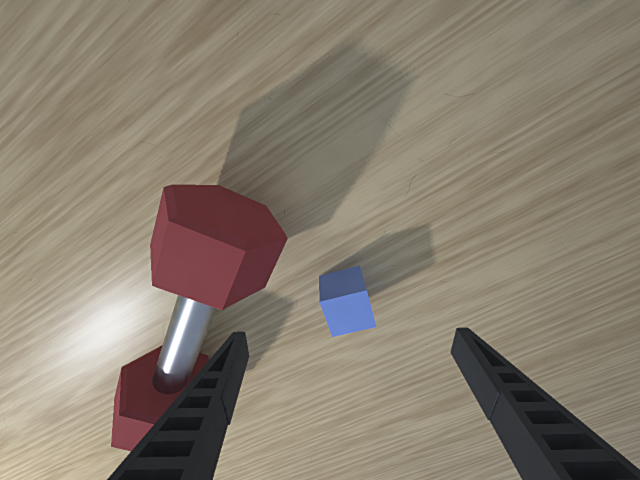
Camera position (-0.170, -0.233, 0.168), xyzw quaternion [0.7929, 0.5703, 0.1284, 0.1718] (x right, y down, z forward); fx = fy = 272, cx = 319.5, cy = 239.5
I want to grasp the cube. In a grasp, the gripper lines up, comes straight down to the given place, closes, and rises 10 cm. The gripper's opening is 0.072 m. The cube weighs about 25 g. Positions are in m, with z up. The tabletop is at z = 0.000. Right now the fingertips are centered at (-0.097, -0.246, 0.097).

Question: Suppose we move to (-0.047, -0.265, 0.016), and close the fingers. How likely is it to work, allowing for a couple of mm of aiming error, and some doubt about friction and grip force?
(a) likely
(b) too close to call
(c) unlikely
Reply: a
